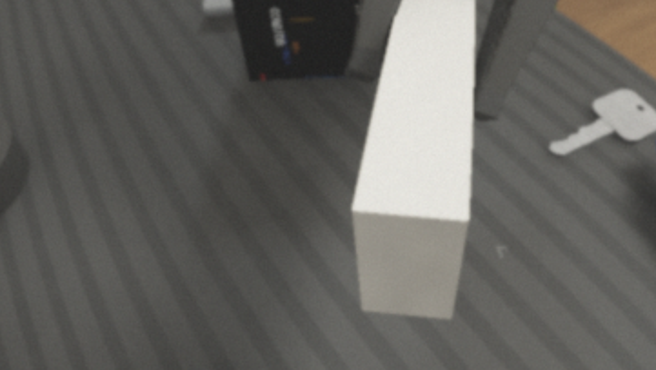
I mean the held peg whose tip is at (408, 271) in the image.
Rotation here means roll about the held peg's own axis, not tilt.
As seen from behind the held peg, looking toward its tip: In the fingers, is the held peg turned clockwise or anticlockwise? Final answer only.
Clockwise
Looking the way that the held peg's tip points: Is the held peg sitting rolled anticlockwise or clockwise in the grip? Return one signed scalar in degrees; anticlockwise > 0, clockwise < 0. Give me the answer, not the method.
-17.8
